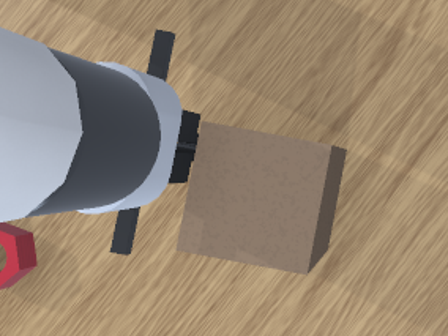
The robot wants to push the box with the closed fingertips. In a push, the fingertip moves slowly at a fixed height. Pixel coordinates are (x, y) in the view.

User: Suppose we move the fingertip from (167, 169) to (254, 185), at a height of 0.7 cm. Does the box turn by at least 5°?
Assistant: No.
